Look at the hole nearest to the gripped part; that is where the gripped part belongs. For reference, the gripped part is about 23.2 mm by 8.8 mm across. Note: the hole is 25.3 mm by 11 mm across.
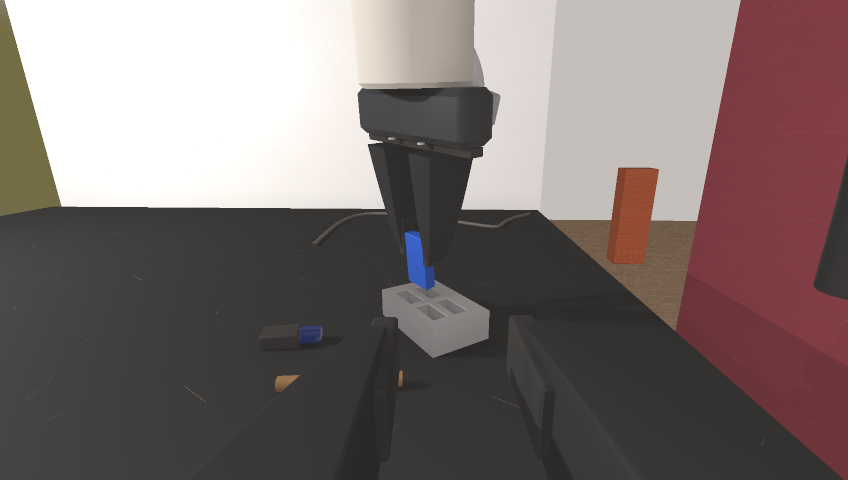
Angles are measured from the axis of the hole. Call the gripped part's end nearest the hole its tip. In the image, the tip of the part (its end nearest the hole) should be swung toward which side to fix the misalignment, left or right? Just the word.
left
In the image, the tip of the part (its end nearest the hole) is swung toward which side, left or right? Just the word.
right
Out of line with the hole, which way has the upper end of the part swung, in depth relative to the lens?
Toward the lens
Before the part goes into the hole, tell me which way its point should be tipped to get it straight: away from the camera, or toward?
Toward
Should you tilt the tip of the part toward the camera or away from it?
toward
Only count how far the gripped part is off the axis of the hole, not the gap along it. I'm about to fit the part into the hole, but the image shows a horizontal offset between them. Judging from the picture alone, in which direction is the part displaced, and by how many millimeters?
Left, 5 mm.
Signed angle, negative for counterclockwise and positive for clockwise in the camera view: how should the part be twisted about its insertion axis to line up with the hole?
7°
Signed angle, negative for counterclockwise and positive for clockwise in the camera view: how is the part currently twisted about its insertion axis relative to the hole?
-7°
